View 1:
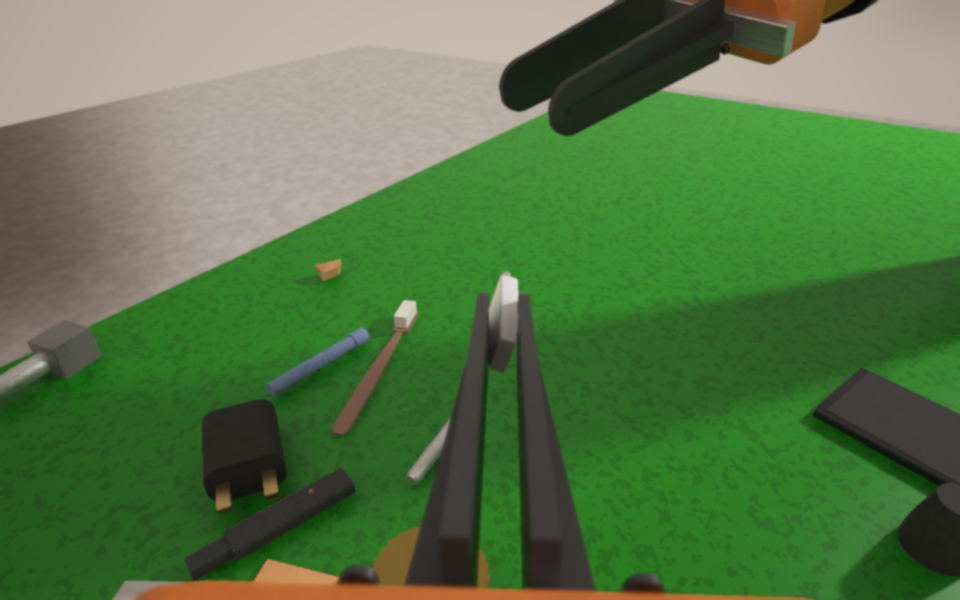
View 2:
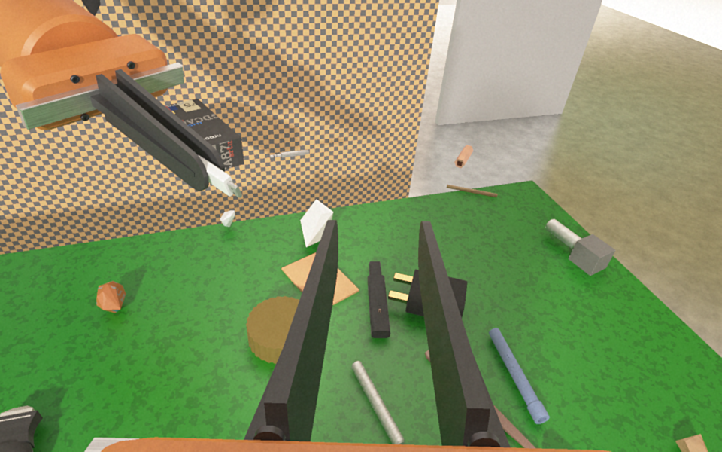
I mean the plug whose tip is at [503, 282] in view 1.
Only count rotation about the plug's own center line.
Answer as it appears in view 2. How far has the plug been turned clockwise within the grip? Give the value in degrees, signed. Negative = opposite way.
-16

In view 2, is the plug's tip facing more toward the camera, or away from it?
toward

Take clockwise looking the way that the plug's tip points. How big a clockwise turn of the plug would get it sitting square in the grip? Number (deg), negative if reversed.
-16

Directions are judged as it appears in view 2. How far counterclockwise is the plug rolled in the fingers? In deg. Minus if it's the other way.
16
